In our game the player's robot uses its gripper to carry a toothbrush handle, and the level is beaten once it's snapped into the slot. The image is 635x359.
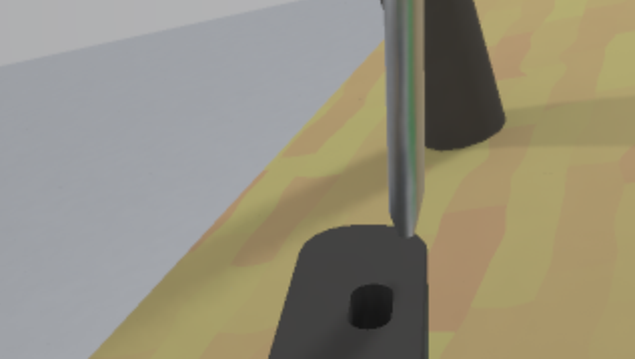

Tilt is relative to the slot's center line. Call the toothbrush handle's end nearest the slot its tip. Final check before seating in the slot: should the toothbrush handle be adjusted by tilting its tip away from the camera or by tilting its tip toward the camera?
It should be adjusted by tilting its tip 8° toward the camera.
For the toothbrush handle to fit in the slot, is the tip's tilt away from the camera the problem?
Yes
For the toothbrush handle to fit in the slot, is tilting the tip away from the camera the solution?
No
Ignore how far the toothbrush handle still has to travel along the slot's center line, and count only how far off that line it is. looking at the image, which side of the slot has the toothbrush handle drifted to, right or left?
right
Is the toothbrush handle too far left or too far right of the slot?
right
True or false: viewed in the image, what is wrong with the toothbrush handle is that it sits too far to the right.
True
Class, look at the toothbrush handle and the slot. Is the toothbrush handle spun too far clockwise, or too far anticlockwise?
clockwise
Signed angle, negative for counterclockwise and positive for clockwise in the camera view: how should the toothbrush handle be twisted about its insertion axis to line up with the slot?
-8°
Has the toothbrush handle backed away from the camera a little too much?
Yes
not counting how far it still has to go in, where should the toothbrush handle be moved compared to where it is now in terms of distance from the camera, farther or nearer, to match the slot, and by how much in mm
nearer, 7 mm
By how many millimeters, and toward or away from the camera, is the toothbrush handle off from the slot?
7 mm away from the camera.
